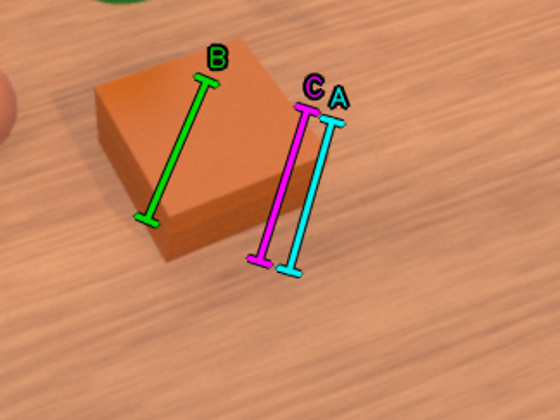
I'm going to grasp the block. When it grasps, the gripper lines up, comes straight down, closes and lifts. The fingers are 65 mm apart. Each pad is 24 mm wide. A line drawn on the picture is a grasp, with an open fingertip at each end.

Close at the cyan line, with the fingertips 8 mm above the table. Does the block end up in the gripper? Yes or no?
No
